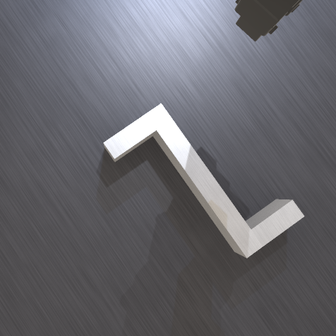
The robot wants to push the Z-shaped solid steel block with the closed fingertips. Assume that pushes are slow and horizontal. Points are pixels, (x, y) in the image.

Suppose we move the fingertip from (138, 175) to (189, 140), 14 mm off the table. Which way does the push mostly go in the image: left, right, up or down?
right

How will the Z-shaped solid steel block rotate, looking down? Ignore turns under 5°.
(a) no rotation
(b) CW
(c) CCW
b
